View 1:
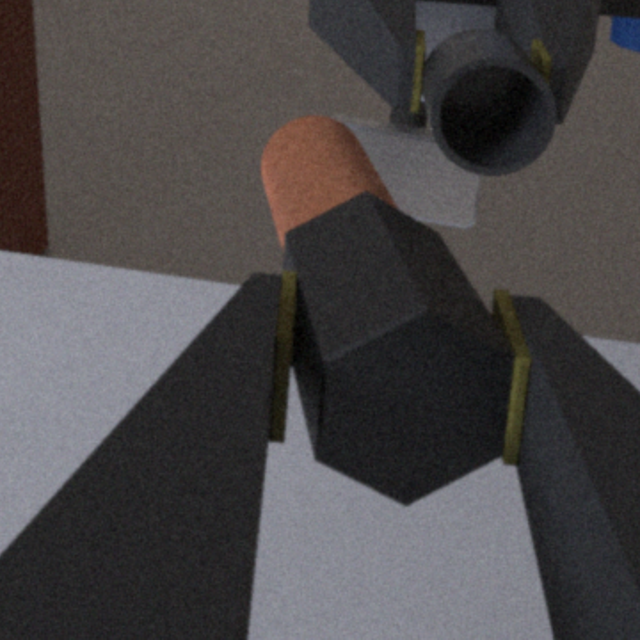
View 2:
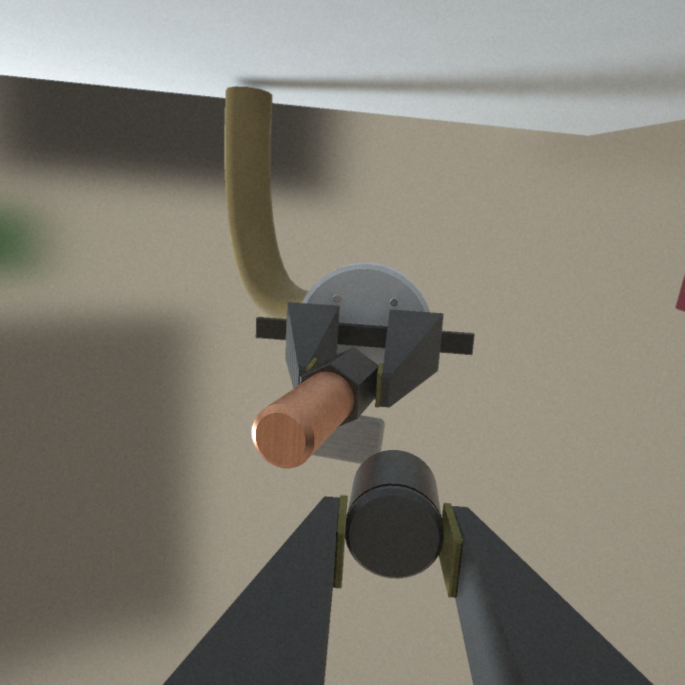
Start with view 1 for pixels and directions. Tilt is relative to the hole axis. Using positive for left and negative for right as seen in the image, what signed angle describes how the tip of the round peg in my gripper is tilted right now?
11°

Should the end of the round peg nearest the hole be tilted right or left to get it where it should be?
right

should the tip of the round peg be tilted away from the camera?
yes

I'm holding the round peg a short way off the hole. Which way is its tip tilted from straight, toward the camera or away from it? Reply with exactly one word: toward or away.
toward

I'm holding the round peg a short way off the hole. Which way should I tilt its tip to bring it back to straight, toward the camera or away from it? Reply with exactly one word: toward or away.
away

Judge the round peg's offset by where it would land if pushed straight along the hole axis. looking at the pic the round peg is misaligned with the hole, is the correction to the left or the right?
to the right

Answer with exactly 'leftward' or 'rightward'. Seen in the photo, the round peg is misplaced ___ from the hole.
leftward

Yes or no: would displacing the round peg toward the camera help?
Yes
